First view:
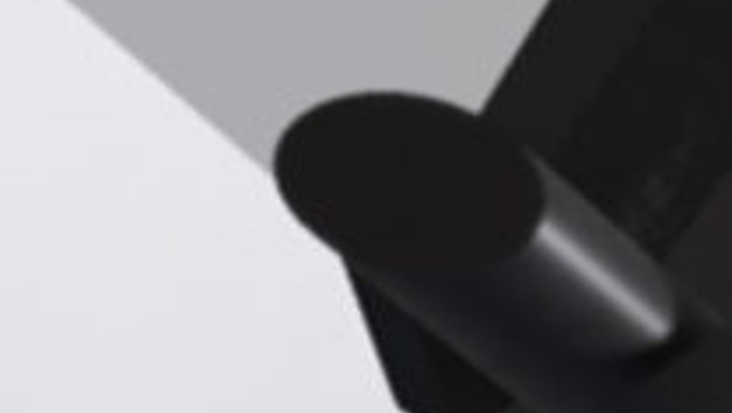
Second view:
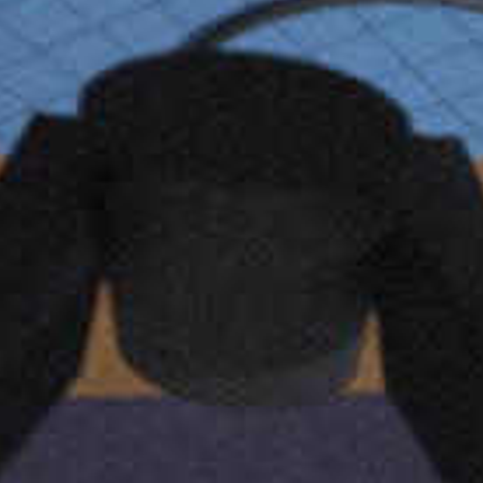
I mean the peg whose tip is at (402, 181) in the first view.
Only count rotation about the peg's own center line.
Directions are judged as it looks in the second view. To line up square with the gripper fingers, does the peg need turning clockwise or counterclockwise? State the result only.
Counterclockwise

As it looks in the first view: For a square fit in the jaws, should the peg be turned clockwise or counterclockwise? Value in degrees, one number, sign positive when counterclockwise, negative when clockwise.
-3
